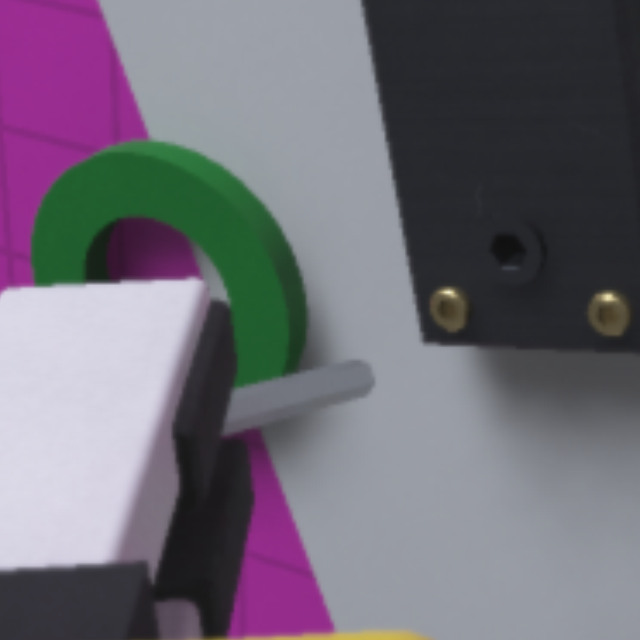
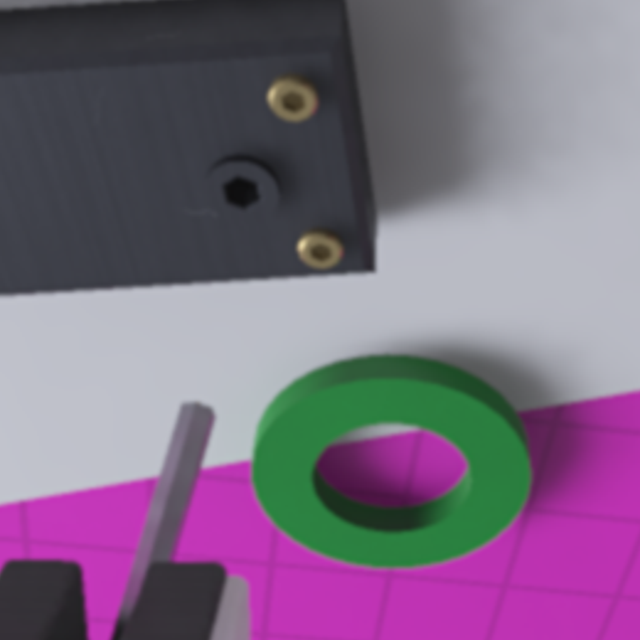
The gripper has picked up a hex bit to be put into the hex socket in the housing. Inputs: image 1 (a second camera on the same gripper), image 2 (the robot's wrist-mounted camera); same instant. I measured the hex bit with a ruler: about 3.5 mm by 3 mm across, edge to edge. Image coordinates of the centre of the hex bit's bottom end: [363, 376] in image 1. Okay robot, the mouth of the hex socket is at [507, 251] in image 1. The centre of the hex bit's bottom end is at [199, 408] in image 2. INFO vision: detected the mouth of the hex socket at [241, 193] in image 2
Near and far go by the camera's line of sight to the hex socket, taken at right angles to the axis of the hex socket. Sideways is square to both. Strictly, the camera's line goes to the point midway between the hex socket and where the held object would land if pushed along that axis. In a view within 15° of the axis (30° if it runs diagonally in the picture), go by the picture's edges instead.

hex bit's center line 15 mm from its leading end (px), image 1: [233, 410]
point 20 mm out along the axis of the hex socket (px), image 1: [426, 327]
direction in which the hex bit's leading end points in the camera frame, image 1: [0.64, -0.16, 0.75]
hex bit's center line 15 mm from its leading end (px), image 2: [155, 555]
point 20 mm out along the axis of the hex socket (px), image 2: [225, 316]
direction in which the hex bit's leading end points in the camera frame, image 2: [0.18, -0.91, 0.37]
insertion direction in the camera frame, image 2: [-0.03, -0.77, 0.63]
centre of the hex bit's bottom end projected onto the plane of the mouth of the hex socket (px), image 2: [230, 190]
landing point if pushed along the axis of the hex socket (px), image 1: [510, 240]
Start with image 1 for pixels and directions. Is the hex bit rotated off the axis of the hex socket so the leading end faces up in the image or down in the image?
down
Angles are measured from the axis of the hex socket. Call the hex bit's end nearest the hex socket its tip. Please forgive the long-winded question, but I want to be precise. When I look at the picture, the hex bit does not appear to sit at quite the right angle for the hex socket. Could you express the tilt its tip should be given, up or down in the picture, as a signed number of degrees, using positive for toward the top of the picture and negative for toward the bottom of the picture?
+21°
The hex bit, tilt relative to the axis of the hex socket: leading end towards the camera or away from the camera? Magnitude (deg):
towards, 5 degrees
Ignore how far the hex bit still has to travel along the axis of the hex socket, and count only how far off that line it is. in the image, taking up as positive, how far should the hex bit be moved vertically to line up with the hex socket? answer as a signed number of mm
-0.6 mm
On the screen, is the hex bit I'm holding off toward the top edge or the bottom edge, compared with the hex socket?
top
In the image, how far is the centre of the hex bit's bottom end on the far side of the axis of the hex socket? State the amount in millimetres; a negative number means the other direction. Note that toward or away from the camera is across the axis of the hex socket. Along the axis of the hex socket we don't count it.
-1.1
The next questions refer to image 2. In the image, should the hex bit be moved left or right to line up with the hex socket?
Right
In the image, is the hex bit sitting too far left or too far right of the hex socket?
Left
